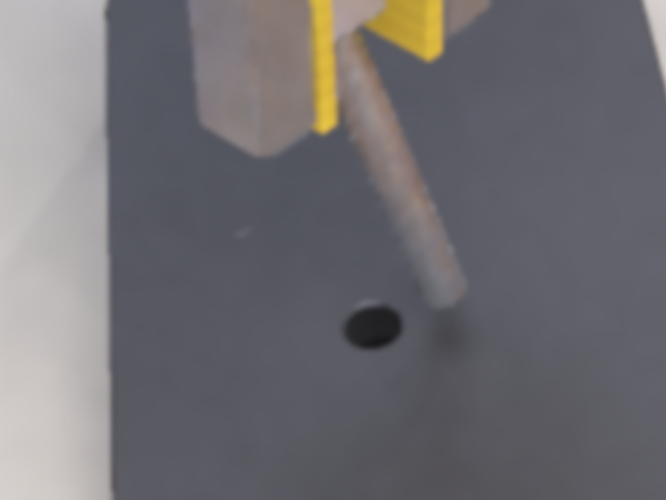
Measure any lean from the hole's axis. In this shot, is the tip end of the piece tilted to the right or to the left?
It's tilted to the right.
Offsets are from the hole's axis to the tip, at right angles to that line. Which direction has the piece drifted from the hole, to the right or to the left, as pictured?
It has drifted to the right.
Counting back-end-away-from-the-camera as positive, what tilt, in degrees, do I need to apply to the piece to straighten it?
-11 degrees
